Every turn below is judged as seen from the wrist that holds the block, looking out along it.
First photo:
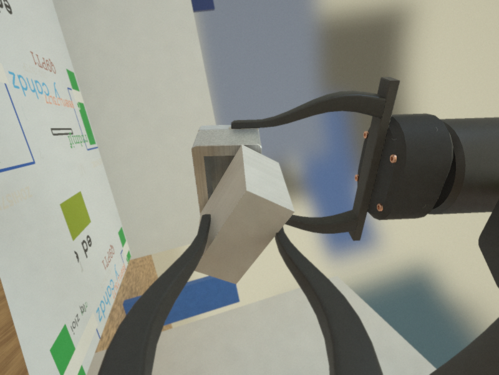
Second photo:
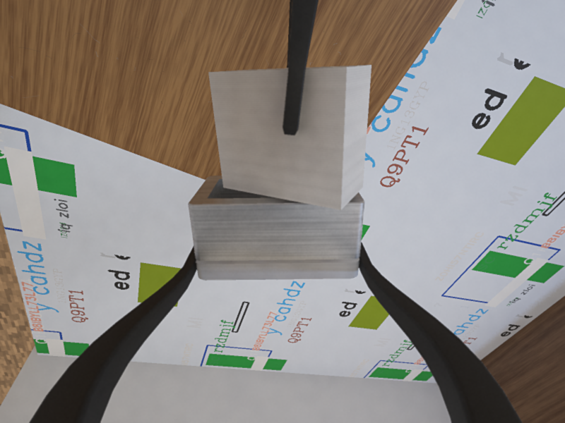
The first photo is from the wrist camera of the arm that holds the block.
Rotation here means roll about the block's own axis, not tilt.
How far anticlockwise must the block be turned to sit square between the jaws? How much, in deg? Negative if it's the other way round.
31
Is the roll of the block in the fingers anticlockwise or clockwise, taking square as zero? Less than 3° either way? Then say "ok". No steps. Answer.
Clockwise
